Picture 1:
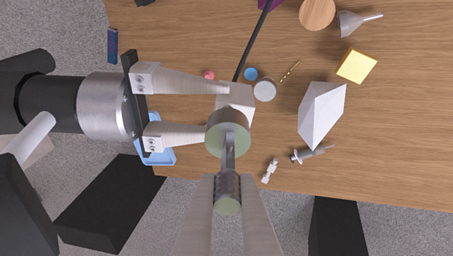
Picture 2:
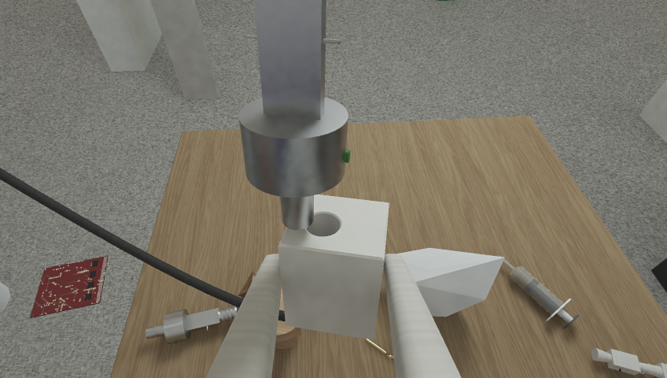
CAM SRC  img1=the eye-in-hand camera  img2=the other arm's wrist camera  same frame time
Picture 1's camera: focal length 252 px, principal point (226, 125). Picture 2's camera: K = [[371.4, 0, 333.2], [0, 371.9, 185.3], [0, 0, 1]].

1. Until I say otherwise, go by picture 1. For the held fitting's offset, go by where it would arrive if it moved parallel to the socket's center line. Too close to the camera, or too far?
Too close.
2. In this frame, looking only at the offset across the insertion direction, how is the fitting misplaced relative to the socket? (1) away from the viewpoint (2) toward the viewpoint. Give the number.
2
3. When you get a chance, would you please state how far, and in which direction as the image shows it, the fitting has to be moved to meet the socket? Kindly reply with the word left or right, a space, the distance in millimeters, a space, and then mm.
right 2.6 mm
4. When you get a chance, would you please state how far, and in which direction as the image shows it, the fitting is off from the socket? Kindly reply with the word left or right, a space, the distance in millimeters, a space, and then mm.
left 2.6 mm
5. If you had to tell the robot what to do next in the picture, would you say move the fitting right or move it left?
I'd say move it right.
